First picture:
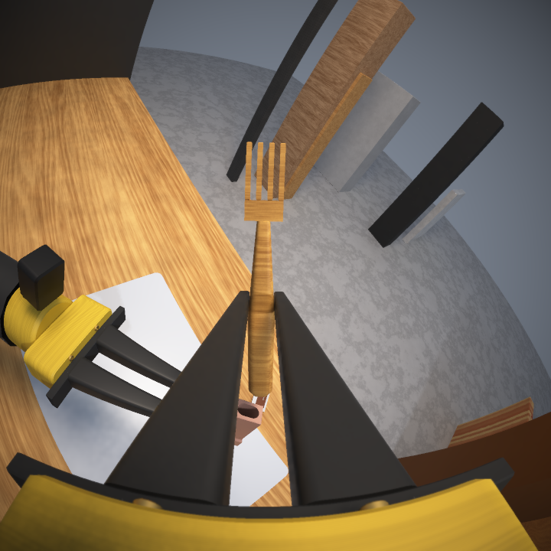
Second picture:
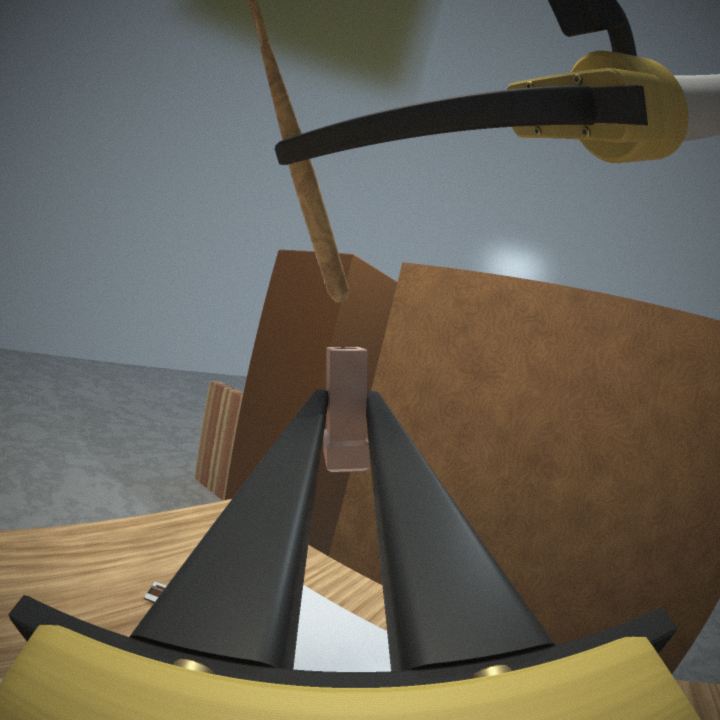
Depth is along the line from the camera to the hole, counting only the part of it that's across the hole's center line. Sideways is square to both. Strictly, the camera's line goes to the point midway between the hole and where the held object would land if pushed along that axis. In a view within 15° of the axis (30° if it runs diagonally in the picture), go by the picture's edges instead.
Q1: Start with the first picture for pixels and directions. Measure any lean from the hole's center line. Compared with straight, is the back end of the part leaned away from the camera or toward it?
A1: Away from the camera
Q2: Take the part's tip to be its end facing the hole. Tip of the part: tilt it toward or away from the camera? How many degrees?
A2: Away, 4°
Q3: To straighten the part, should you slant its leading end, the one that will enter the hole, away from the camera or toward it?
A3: away
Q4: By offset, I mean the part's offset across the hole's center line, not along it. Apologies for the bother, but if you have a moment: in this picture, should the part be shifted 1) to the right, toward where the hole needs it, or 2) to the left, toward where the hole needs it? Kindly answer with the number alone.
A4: 1
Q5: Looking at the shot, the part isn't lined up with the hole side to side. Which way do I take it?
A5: Right
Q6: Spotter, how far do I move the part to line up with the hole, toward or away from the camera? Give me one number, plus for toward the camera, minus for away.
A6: +2 mm
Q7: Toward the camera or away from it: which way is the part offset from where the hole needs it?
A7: Away
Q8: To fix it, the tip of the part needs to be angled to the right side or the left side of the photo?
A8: It needs to be angled to the left side.
